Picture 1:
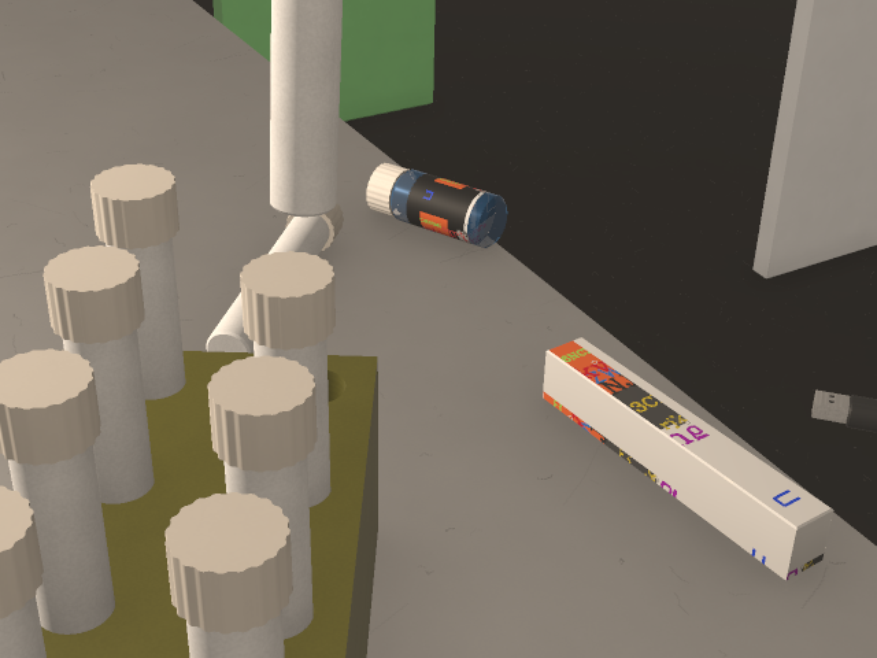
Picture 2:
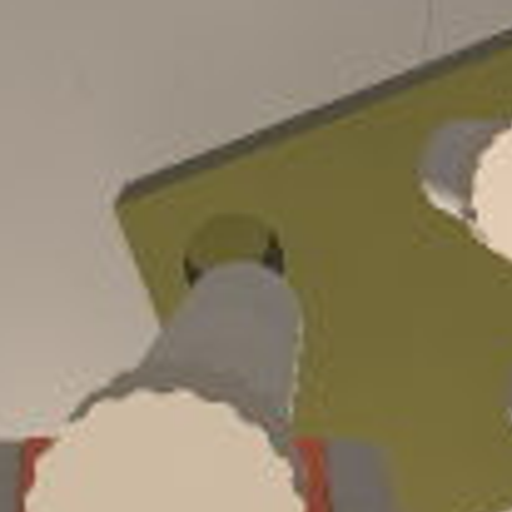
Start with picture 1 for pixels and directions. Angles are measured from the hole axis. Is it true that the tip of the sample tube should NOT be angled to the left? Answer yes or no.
yes
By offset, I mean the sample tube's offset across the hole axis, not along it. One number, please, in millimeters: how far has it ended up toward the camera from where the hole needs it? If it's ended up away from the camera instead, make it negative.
-1.6 mm
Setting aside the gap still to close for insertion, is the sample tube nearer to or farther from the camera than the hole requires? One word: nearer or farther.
farther
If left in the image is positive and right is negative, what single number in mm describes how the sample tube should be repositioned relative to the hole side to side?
-1.3 mm
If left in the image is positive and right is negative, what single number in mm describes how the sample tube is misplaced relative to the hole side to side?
+1.3 mm
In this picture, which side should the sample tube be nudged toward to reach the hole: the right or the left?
It should be nudged toward the right.
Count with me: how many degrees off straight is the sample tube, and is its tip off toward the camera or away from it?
5 degrees, toward the camera.
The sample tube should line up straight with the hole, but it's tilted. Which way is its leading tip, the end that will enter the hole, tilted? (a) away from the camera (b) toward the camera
b
